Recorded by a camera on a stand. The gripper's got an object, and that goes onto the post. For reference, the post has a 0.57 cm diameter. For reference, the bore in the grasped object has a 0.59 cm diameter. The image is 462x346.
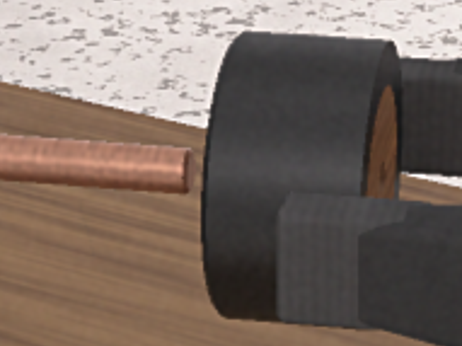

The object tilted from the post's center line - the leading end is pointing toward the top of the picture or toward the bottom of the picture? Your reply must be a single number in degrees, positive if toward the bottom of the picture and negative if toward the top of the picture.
0.0
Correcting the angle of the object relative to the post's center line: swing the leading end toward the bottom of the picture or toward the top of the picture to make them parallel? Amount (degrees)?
0.0 degrees
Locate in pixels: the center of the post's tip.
(191, 171)
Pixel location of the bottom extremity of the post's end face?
(190, 190)
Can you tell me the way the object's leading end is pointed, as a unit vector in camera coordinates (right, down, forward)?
[-0.99, -0.08, 0.15]
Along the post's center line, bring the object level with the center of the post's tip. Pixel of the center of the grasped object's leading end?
(191, 171)
